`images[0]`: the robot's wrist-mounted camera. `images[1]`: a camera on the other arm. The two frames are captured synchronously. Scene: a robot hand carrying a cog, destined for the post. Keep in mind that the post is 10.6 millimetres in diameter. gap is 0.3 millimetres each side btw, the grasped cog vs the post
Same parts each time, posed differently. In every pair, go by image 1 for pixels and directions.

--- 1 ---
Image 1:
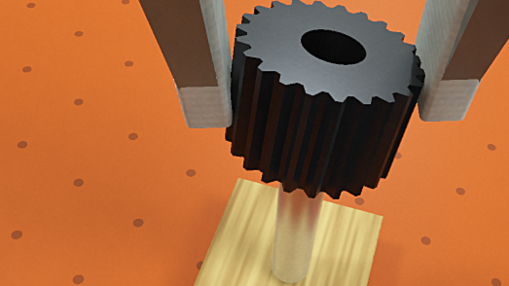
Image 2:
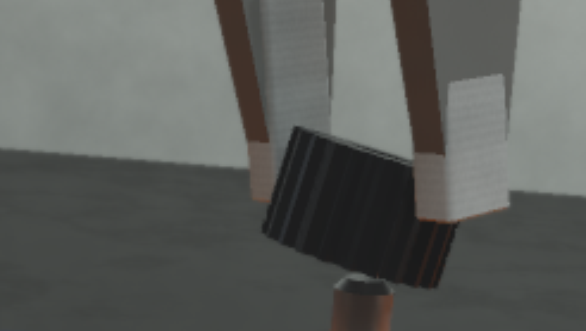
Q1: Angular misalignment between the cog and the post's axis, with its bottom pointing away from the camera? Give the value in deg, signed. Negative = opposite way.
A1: -12.0
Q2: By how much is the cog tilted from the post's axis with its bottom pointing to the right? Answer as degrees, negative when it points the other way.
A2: -4.8
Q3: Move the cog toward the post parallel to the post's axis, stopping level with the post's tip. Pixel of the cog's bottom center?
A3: [307, 154]

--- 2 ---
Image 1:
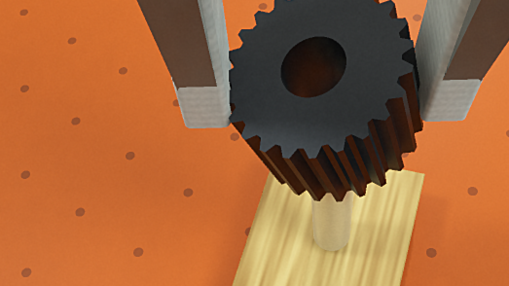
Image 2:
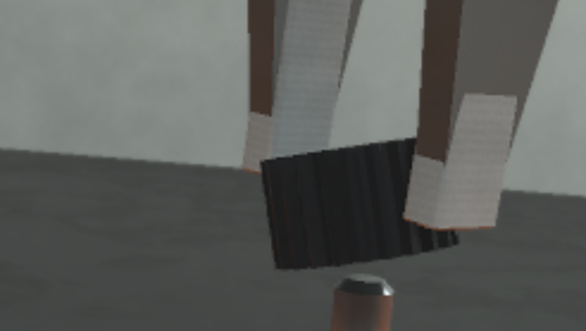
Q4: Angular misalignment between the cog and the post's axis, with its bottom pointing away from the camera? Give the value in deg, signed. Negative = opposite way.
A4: 6.1
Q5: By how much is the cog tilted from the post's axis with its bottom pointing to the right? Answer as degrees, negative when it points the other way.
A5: 13.6
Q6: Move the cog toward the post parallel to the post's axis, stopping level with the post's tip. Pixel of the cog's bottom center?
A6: [338, 136]

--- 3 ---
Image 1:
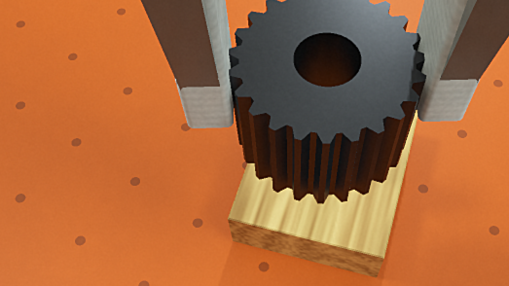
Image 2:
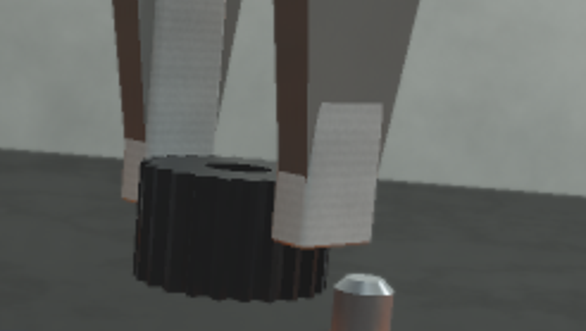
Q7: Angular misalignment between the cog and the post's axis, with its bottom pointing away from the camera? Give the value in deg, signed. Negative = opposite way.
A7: 0.0
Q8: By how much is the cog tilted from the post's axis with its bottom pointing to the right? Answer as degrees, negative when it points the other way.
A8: 0.0
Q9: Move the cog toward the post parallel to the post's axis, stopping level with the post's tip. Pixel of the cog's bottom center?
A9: [321, 130]

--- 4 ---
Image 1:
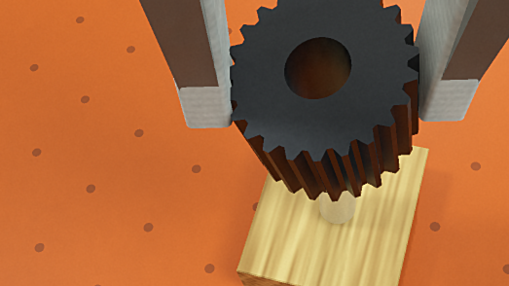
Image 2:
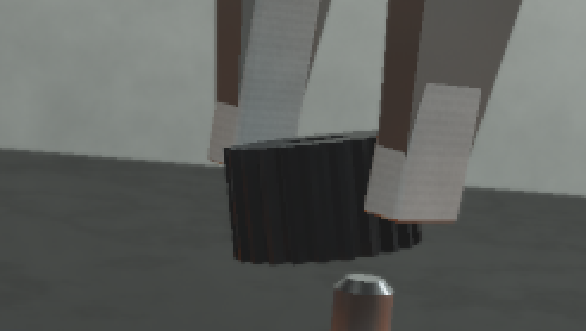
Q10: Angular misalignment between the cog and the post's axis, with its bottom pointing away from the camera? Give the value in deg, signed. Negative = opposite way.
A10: 6.6
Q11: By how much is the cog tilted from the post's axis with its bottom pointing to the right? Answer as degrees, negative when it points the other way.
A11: 8.6
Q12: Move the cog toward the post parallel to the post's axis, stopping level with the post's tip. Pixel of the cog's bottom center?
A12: [334, 137]
